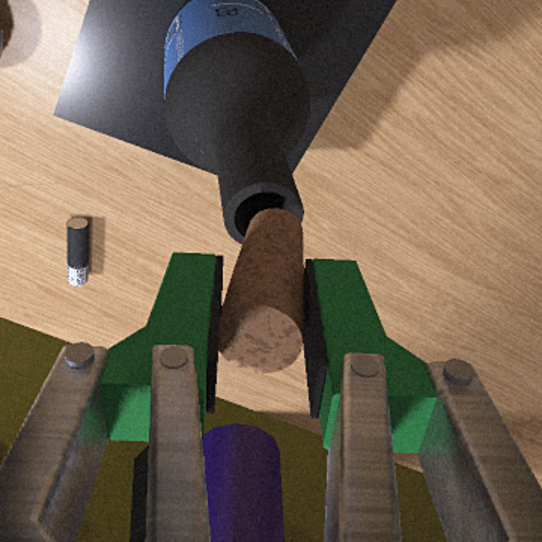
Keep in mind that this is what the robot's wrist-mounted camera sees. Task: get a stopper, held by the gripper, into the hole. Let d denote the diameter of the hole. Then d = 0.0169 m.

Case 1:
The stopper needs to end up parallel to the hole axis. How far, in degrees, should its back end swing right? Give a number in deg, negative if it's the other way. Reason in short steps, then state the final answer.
Tip at (275, 232)
30 mm back along its center line: (264, 303)
If it were straight, that would be at (296, 315)
The difference has a component of 28.6 px left
At about 4.71 px/mm, that's 28.6 / 4.71 = 6.1 mm
Its back end leans asin(6.1 / 30) = 12° that way, so its tip points right
Answer: 12

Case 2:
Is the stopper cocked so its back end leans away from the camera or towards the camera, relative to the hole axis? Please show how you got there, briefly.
Tip at (275, 232)
30 mm back along its center line: (264, 303)
If it were straight, that would be at (296, 315)
The difference has a component of 16.1 px towards the camera
At about 3.35 px/mm, that's 16.1 / 3.35 = 4.8 mm
Its back end leans asin(4.8 / 30) = 9° that way, so its tip points away from the camera
Answer: Towards

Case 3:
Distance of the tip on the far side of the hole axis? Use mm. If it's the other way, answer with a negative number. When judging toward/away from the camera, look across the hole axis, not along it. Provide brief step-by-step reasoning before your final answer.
Tip at (275, 232), hole at (264, 217)
Gap along the axis ≈ 12.6 mm
Pushed straight in, it lands at (268, 205)
Its miss has a component of 10.8 px towards the camera
Scale that way ≈ 2.95 px/mm
Offset = 10.8 / 2.95 = 3.7 mm
Answer: -3.7

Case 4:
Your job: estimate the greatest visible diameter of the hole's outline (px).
61 px

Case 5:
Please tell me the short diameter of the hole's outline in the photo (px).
49 px

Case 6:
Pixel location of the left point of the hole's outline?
(234, 224)

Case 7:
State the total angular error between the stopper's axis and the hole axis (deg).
15°
